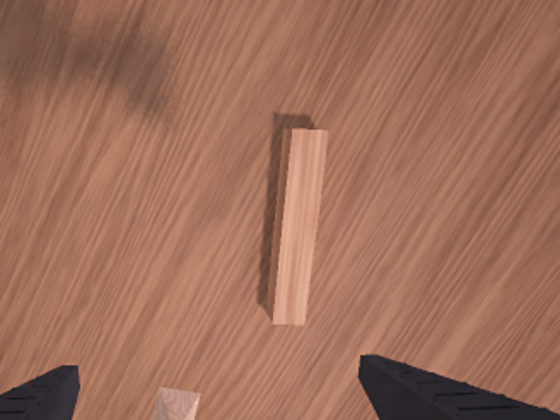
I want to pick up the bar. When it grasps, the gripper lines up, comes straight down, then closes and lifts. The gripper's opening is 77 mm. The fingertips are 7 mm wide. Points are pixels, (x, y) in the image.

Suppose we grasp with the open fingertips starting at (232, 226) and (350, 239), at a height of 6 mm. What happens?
It's held firmly, and lifts cleanly.
